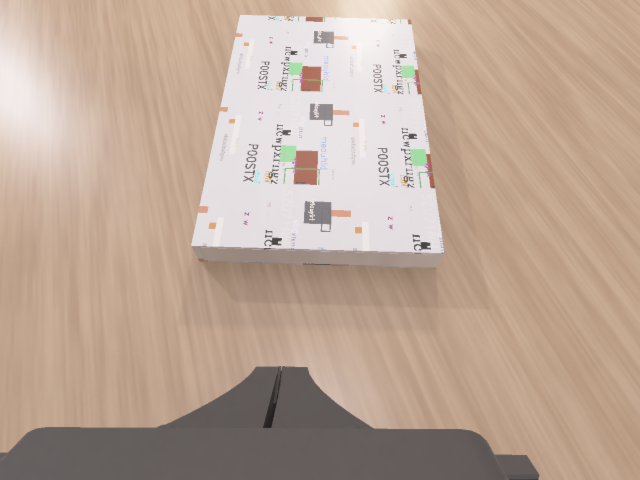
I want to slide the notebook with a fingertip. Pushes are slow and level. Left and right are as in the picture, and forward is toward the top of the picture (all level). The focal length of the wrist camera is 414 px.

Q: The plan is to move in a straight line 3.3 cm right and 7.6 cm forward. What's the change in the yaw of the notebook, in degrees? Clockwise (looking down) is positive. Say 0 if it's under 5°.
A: -12

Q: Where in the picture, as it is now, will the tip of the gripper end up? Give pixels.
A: (372, 179)

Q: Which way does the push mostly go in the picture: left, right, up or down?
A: up

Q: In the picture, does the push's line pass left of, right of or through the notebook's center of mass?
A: Right of it

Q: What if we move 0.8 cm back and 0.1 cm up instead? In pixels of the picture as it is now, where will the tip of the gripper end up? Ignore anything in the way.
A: (280, 401)

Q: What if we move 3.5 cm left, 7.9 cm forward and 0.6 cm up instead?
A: (201, 161)

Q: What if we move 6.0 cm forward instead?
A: (289, 211)

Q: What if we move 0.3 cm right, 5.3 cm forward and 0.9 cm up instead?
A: (294, 214)

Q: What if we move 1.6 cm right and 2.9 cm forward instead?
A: (332, 288)
